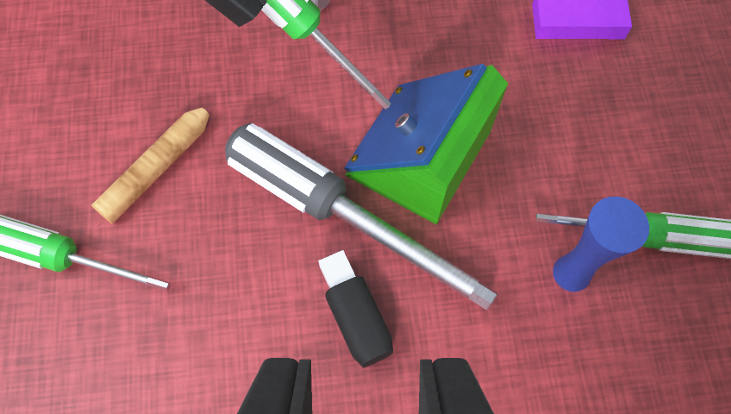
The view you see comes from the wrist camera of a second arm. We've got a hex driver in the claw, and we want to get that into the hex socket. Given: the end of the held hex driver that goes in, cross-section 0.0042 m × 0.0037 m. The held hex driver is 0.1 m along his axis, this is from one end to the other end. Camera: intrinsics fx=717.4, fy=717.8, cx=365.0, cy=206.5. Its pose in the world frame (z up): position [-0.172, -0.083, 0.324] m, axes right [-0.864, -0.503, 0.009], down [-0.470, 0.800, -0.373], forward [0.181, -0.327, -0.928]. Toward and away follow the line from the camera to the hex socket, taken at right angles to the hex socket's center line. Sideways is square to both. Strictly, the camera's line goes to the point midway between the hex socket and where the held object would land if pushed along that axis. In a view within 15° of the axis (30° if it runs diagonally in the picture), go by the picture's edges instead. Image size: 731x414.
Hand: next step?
It's lined up and straight, so guide it straight in.
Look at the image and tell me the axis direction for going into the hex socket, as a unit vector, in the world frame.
[-0.79, 0.00, -0.62]
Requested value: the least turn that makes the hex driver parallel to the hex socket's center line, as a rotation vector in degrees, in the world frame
[0, 0, 0]
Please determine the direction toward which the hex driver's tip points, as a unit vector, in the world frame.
[-0.79, 0.00, -0.62]
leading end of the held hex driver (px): (388,106)
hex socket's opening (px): (401,119)
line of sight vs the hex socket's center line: 67°
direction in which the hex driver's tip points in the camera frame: [0.67, 0.60, 0.43]
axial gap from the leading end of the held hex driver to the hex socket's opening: 9.2 mm
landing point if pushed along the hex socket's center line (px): (401,119)
